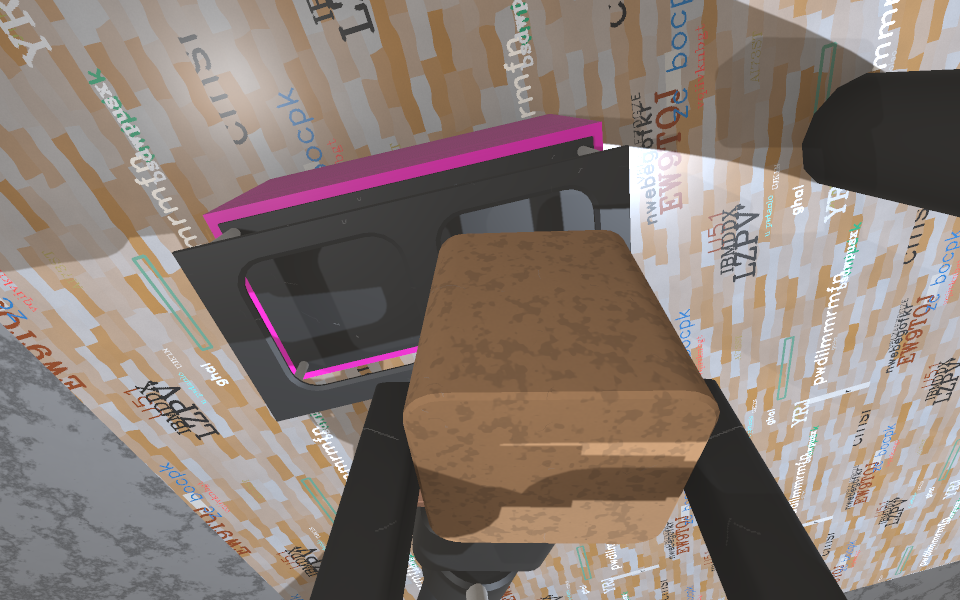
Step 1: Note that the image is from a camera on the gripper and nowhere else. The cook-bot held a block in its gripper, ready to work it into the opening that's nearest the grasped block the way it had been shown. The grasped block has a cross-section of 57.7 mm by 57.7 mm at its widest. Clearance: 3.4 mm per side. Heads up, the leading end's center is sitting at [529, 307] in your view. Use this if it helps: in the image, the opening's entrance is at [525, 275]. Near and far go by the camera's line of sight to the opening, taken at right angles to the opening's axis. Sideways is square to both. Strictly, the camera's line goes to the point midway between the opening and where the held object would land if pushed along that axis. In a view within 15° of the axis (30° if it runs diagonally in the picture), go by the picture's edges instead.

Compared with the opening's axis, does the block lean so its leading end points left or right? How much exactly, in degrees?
Right, 11°
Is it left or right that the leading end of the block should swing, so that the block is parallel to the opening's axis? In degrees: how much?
Left, 11°
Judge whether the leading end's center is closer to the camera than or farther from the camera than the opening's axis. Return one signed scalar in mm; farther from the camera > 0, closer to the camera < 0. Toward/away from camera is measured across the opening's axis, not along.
-7.6
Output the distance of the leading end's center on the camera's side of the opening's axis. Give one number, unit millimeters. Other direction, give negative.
7.6
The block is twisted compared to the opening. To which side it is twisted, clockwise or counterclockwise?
Clockwise
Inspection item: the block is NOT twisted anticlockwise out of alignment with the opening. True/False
True
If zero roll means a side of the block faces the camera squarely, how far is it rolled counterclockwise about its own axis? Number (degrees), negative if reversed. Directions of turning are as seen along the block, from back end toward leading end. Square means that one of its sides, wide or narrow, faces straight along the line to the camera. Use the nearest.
-7
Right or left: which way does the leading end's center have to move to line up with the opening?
Right
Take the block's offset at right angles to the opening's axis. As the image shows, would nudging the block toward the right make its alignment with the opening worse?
No
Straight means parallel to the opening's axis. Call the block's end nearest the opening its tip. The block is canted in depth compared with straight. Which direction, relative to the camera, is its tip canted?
Toward the camera
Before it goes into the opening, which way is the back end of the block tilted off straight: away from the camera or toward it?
The back end is tilted 4° away from the camera.
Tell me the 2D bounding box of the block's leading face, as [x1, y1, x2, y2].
[439, 230, 626, 365]
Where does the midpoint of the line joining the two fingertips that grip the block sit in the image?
[540, 393]
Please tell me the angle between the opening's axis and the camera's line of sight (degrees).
27°
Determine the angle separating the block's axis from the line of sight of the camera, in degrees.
38°
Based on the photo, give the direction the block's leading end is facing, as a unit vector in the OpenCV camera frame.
[0.03, -0.59, 0.81]
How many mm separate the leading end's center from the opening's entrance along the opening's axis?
36.9 mm
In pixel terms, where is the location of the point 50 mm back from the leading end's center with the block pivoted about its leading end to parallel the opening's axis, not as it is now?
[578, 409]
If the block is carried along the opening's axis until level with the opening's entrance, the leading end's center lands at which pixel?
[509, 265]
